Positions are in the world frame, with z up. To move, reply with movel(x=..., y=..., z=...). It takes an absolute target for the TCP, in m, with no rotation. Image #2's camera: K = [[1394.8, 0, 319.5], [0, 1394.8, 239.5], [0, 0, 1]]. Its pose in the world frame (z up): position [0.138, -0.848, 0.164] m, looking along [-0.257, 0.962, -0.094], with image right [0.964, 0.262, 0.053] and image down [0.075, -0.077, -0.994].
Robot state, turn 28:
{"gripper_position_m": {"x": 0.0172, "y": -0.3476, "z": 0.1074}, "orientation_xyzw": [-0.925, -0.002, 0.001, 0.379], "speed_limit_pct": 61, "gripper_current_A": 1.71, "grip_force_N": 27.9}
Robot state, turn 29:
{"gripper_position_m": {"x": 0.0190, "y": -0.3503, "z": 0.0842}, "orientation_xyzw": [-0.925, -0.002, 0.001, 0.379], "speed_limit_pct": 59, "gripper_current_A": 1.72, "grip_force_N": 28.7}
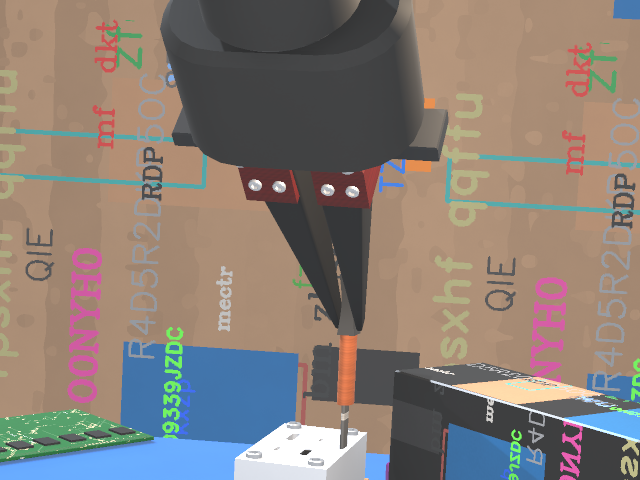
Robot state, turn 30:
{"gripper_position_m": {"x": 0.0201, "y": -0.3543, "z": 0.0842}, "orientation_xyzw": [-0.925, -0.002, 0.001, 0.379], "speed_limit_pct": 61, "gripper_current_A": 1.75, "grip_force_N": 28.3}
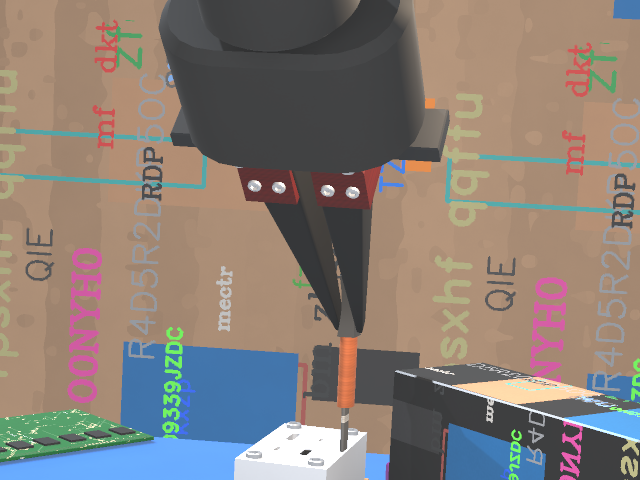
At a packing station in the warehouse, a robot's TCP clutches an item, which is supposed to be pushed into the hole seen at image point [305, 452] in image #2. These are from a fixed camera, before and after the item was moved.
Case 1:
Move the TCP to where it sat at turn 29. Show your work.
Now at {"x": 0.0201, "y": -0.3543, "z": 0.0842}
Move by {"x": -0.0011, "y": 0.0040, "z": 0.0000}
x: 0.0201 - 0.0011 = 0.0190
y: -0.3543 + 0.0040 = -0.3503
z: 0.0842 + 0.0000 = 0.0842
Final answer: movel(x=0.0190, y=-0.3503, z=0.0842)

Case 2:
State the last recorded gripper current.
1.75 A
